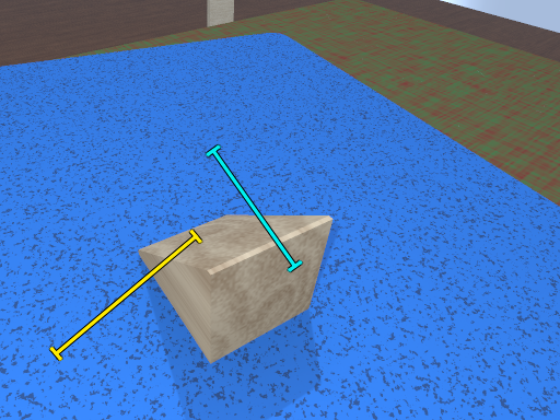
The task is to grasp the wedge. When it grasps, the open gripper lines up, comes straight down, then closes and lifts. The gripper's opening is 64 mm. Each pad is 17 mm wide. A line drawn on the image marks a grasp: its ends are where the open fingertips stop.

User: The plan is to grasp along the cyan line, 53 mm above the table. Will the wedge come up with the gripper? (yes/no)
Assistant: no
